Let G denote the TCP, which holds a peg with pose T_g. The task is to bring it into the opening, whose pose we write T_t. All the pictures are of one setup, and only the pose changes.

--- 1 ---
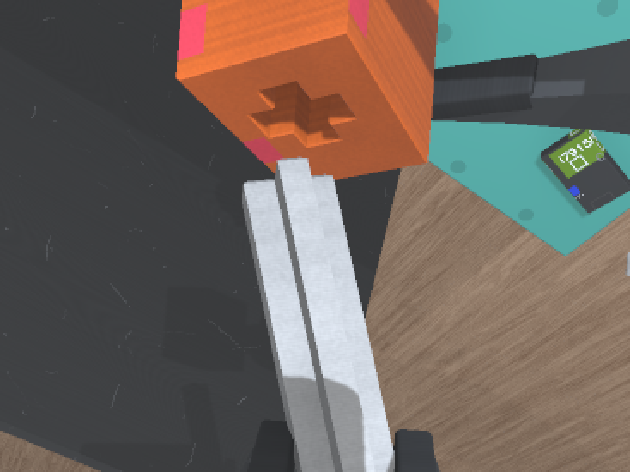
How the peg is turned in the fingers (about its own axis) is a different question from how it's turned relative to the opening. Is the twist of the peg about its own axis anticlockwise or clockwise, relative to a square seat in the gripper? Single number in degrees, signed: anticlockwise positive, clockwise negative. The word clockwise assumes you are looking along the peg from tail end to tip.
-11
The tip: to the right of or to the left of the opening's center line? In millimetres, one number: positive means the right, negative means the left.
-1.9
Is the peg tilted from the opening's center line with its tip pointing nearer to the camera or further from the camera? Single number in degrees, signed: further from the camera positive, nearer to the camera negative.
7
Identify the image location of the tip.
(285, 183)

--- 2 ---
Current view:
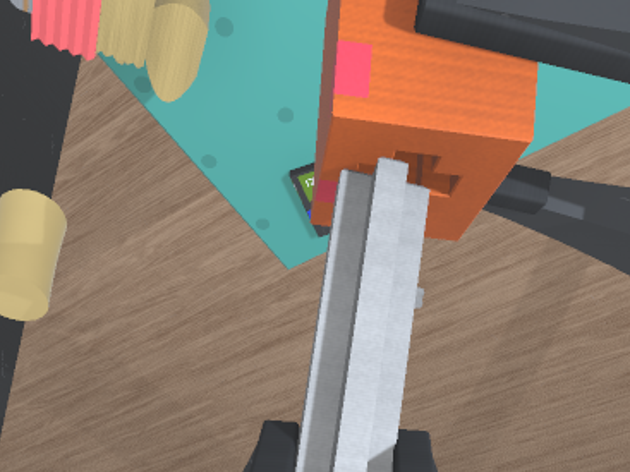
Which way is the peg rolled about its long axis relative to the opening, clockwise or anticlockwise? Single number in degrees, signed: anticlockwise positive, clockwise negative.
-2
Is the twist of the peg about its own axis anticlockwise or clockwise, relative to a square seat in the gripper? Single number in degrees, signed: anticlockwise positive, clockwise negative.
-9
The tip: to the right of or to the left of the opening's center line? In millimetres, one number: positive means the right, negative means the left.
-3.9
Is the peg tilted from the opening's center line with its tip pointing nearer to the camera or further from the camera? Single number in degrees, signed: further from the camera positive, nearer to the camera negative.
6
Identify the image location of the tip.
(383, 182)

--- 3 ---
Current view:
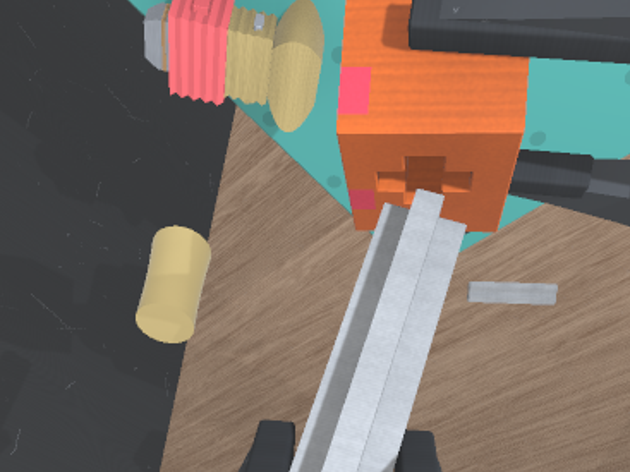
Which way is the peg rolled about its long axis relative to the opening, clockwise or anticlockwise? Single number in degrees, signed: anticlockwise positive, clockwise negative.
-6
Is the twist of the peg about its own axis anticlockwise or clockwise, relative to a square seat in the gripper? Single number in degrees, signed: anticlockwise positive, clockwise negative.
-2
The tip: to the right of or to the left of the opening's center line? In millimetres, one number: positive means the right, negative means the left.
0.7
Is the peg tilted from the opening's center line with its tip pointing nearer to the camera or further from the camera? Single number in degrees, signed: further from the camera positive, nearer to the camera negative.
19
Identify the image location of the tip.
(424, 219)

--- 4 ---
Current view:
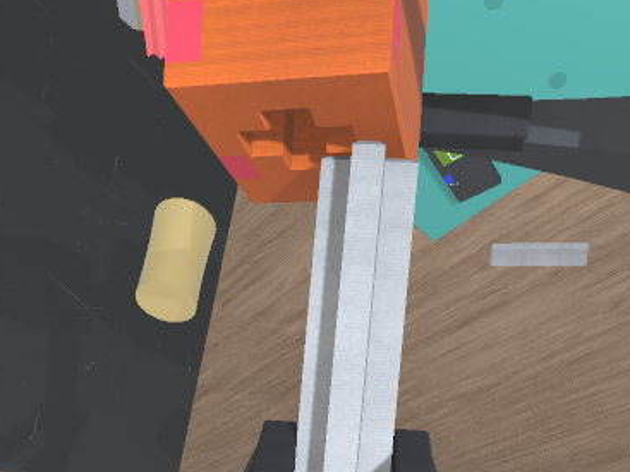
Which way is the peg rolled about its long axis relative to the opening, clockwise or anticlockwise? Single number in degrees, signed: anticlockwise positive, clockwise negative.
-7
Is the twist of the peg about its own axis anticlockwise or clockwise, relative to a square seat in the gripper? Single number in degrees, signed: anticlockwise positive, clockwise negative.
4
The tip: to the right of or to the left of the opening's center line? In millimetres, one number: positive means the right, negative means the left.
11.7
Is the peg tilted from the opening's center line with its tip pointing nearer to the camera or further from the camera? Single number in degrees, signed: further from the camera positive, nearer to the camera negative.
0
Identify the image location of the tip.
(370, 162)

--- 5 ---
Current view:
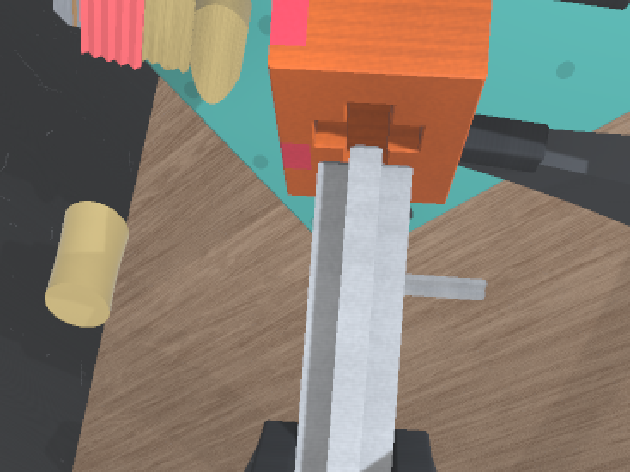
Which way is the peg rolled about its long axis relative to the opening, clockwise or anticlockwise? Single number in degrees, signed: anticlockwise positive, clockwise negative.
0
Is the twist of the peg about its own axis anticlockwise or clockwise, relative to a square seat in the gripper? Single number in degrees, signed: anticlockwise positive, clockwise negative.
0
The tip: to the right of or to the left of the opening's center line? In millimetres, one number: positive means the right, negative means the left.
0.0
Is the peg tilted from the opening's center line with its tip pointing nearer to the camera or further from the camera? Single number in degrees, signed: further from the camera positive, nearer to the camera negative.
0
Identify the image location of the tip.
(365, 168)
